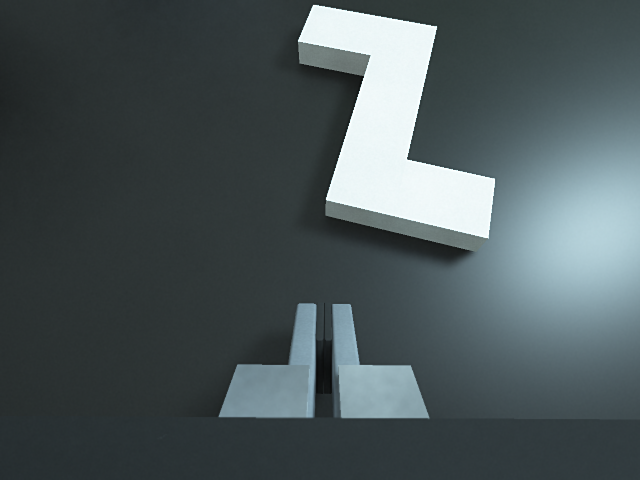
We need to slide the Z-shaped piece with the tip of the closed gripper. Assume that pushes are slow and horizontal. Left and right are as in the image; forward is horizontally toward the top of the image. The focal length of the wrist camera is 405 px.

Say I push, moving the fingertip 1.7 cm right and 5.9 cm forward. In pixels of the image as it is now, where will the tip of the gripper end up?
[366, 177]

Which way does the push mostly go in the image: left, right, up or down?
up

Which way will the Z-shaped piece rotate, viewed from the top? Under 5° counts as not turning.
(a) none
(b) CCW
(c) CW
a
